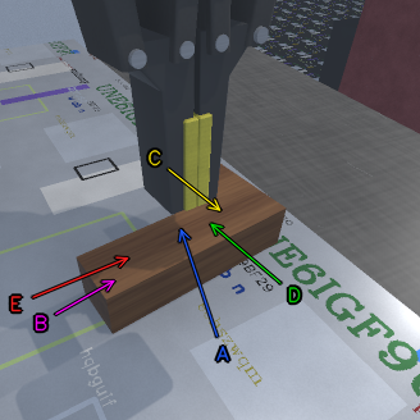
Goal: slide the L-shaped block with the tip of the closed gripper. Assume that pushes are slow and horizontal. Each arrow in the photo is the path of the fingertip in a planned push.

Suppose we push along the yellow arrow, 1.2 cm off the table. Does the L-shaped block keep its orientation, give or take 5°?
No
